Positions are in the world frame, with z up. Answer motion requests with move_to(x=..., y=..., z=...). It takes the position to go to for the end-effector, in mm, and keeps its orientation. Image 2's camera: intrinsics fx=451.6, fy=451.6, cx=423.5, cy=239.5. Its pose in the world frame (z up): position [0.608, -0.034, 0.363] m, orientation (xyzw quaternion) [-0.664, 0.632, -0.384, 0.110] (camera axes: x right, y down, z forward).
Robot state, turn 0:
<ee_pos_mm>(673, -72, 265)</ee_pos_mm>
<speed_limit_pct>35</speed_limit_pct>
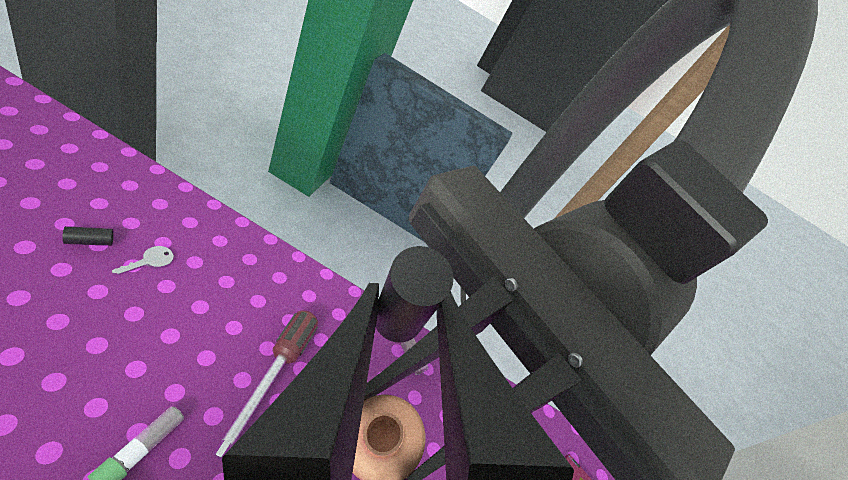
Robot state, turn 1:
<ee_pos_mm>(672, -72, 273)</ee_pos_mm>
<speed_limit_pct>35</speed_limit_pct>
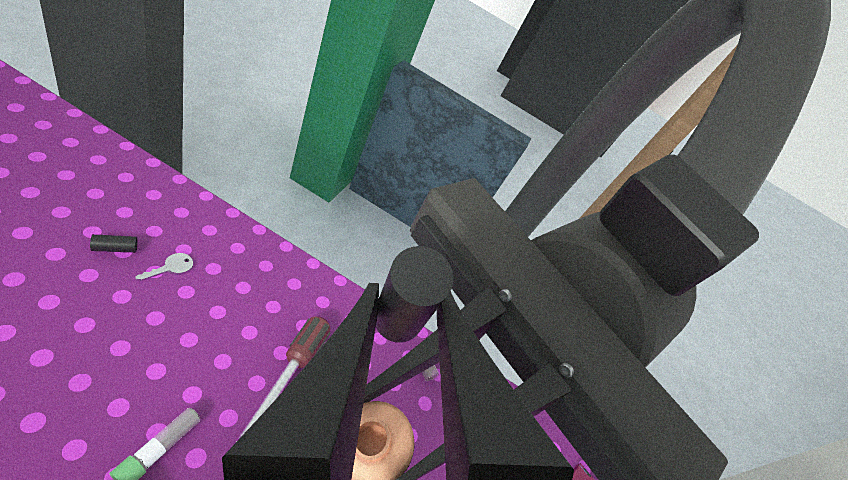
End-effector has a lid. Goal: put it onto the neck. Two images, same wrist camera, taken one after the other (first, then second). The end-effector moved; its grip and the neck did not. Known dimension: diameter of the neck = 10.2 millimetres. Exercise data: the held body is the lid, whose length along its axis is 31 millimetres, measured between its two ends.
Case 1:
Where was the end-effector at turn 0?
(673, -72, 265)
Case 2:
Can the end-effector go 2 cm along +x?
move_to(x=692, y=-72, z=273)
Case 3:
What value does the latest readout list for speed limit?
35%
